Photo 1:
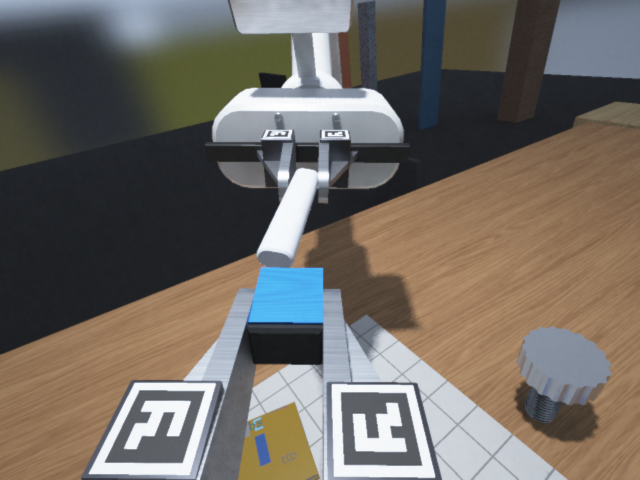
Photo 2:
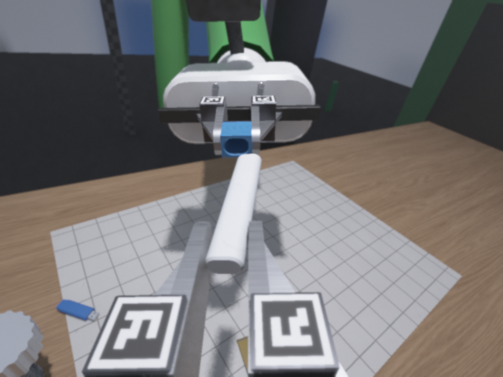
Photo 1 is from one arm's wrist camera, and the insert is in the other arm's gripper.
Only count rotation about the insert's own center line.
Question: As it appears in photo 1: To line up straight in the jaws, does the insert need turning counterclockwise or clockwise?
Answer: counterclockwise
